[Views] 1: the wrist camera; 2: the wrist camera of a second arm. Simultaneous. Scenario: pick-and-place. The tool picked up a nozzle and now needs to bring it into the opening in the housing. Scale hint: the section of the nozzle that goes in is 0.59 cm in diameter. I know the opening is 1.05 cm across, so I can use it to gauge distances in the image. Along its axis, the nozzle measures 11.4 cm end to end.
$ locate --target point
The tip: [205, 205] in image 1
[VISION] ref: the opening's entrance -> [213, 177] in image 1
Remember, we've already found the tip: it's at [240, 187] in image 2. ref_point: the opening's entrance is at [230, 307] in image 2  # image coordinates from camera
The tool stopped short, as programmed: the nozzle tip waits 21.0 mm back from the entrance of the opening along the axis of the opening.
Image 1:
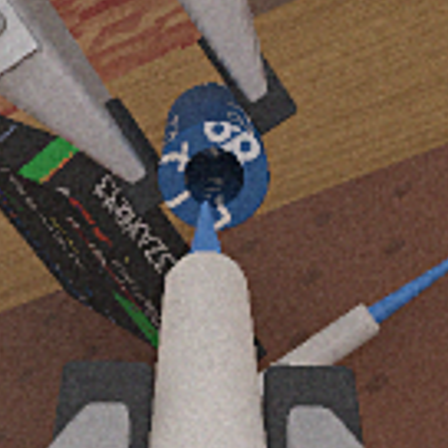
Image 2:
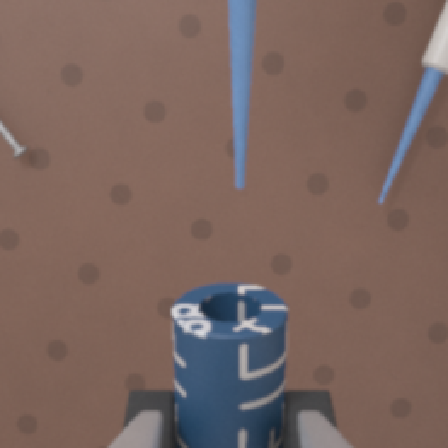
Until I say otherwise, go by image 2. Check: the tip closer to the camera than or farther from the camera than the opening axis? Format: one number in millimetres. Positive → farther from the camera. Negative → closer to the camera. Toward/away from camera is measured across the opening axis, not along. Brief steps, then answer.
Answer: Tip at [240, 187], opening at [230, 307]
Gap along the axis ≈ 21.0 mm
Pushed straight in, it lands at [238, 309]
Its miss has a component of 2.0 px closer to the camera
Scale that way ≈ 2.86 px/mm
Offset = 2.0 / 2.86 = 0.7 mm
Answer: -0.7
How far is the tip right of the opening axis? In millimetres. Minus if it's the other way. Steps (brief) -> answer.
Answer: Tip at [240, 187], opening at [230, 307]
Gap along the axis ≈ 21.0 mm
Pushed straight in, it lands at [238, 309]
Its miss has a component of 8.5 px right
Scale that way ≈ 6.05 px/mm
Offset = 8.5 / 6.05 = 1.4 mm
Answer: 1.4
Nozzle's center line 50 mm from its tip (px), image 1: [206, 295]
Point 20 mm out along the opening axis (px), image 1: [215, 202]
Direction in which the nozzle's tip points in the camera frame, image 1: [0.00, -0.18, 0.98]
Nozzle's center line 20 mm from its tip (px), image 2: [241, 51]
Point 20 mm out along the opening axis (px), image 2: [230, 191]
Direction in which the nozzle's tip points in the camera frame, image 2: [0.00, 0.91, 0.41]
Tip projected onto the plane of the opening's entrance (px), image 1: [204, 178]
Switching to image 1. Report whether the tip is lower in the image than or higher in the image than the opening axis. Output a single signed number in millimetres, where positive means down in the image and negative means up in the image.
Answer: 0.2
